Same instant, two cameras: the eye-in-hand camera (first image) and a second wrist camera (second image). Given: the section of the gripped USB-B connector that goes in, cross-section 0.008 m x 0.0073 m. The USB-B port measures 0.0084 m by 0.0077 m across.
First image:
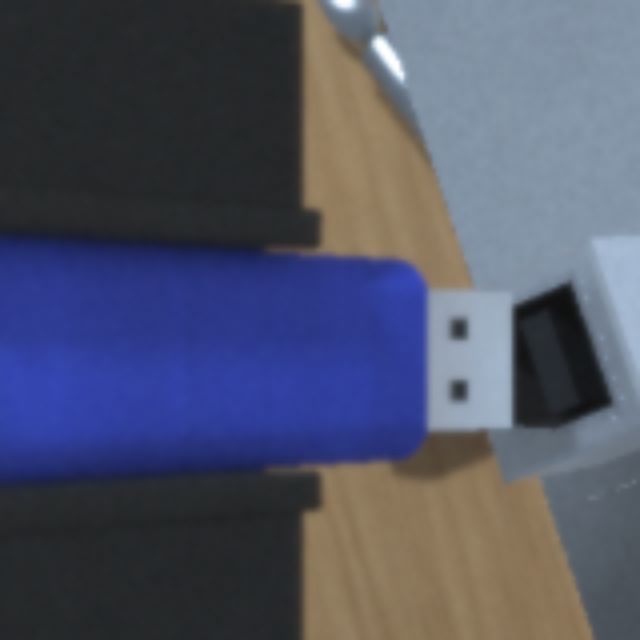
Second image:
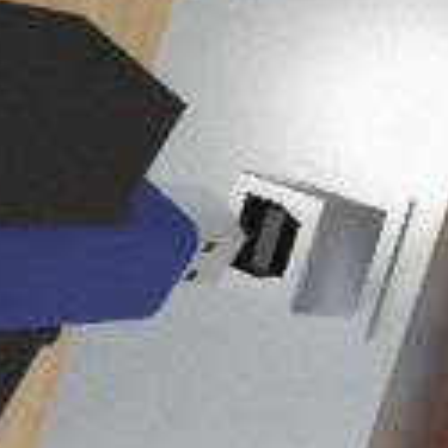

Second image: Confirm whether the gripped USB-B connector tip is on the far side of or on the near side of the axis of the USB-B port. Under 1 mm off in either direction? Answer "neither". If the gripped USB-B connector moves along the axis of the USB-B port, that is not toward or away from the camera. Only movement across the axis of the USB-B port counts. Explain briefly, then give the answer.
The second image: tip at (208, 238), USB-B port at (263, 239)
The first image: tip at (464, 360), USB-B port at (543, 363)
Let g be the gap along the axis, d the offset away from the second image's camera, and s the offset downward in the second image
s ≈ 0.7 mm
In the second image it looks 5.4 mm out along the axis: 0.55 g + 0.84 d = 5.4
In the first image it looks 4.7 mm out along the axis: 0.5 g - 0.79 d + 0.36 s = 4.7
Solving: g = 9.4 mm, d = 0.3 mm
Final answer: neither
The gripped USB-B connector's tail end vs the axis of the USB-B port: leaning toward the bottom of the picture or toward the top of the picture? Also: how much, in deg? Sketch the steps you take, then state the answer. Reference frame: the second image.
Tip at (208, 238)
20 mm back along its center line: (80, 239)
If it were straight, that would be at (78, 220)
The difference has a component of 18.4 px toward the bottom of the picture
At about 11.23 px/mm, that's 18.4 / 11.23 = 1.6 mm
Its tail end leans asin(1.6 / 20) = 5° that way, so its tip points toward the top of the picture
Final answer: 5 degrees down
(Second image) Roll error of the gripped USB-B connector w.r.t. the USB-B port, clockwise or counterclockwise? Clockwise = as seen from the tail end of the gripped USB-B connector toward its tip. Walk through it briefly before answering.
Across its tip, its midline runs from (189, 269) to (229, 206)
Matched to the USB-B port, that would run from (198, 275) to (219, 200)
So it's rolled about 20° clockwise
Final answer: clockwise
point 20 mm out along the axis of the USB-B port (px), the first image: (367, 384)
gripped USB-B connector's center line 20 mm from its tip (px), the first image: (248, 359)
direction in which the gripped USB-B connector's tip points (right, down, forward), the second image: [0.62, 0.00, 0.78]
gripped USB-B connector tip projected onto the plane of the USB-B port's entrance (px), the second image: (260, 245)
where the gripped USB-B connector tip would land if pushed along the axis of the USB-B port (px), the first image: (541, 351)
